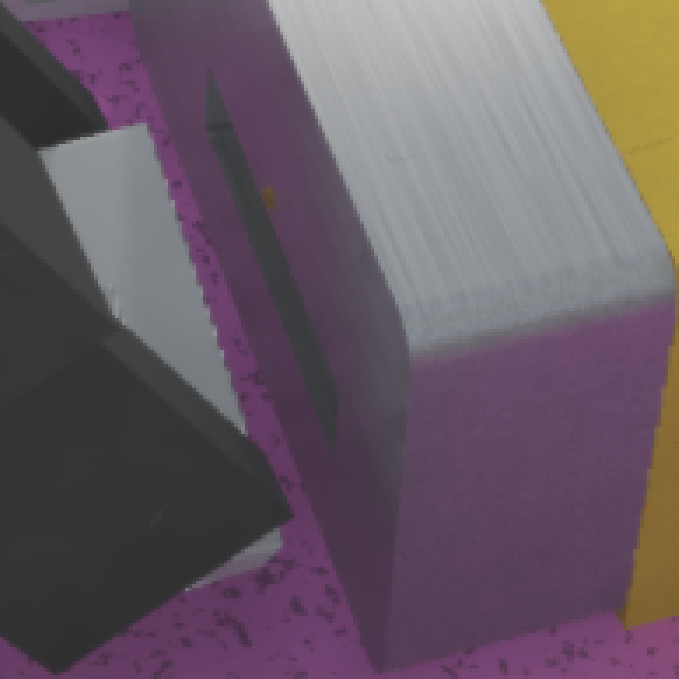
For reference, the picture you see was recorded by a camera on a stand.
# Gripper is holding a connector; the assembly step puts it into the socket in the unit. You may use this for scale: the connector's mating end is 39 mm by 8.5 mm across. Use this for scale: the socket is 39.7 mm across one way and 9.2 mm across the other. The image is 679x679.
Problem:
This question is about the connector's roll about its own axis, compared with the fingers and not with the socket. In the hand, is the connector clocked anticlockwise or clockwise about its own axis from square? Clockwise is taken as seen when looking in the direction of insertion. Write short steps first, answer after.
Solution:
Across its leading end, its midline runs from [138, 135] to [275, 555]
Square in the fingers, that would run from [129, 180] to [289, 515]
So it's rolled about 24° clockwise
Final answer: Clockwise
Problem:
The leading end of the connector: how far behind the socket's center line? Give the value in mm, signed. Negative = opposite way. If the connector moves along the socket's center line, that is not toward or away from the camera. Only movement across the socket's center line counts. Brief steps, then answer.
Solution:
Leading end at [205, 340], socket at [269, 253]
Gap along the axis ≈ 8.1 mm
Pushed straight in, it lands at [293, 319]
Its miss has a component of 9.6 px toward the viewer
Scale that way ≈ 2.39 px/mm
Offset = 9.6 / 2.39 = 4.0 mm
Final answer: -4.0
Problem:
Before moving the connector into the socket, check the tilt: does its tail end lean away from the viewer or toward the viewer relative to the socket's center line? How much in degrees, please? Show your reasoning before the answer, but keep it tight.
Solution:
If it were straight, the connector would be seen about 79° from end-on
It's seen about 75° from end-on
Its tail end leans 79 - 75 = 4° toward the viewer, so its leading end points away from the viewer
Final answer: Toward, 4°
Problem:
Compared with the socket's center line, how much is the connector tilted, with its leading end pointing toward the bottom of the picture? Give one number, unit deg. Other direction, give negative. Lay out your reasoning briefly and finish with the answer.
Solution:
Leading end at [205, 340]
10 mm back along its center line: [97, 371]
If it were straight, that would be at [94, 366]
The difference has a component of 5.3 px toward the bottom of the picture
At about 11.76 px/mm, that's 5.3 / 11.76 = 0.5 mm
Its tail end leans asin(0.5 / 10) = 3° that way, so its leading end points toward the top of the picture
Final answer: -3
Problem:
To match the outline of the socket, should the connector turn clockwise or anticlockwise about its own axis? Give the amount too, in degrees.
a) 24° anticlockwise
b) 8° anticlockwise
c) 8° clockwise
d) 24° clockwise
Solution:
a
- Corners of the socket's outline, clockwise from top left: [208, 62], [339, 393], [335, 459], [206, 129]
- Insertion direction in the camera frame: [0.94, -0.17, 0.31]
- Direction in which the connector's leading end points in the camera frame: [0.90, -0.19, 0.39]
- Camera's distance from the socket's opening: 29.4 cm
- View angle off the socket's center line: 78°
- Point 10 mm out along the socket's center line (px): [161, 278]
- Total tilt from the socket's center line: 5°
